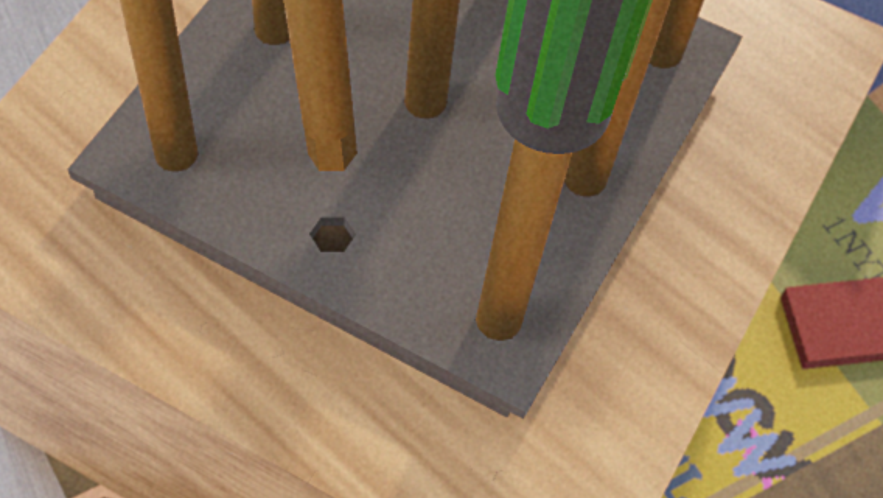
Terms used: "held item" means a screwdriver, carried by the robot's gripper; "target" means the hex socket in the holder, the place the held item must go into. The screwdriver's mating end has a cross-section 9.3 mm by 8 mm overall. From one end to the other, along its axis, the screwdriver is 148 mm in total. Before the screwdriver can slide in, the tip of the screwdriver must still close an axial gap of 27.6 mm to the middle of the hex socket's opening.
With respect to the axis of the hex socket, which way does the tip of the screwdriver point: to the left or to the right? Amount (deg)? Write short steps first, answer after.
Tip at (332, 155)
30 mm back along its center line: (318, 44)
If it were straight, that would be at (332, 48)
The difference has a component of 13.5 px to the left
At about 6.08 px/mm, that's 13.5 / 6.08 = 2.2 mm
Its upper end leans asin(2.2 / 30) = 4° that way, so its tip points to the right
Answer: 4 deg right
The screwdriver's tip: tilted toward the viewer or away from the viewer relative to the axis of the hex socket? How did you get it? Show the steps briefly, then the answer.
If it were straight, the screwdriver would be seen about 35° from end-on
It's seen about 37° from end-on
Its upper end leans 37 - 35 = 2° away from the viewer, so its tip points toward the viewer
Answer: toward
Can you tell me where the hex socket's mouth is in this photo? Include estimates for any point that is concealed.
(332, 234)
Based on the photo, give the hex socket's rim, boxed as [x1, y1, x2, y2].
[310, 216, 354, 252]
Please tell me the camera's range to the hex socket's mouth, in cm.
25.8 cm
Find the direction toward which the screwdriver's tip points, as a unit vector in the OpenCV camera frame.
[0.06, 0.46, 0.89]
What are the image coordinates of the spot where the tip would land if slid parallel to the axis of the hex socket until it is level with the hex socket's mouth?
(333, 233)
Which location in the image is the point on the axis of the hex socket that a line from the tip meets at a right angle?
(332, 156)
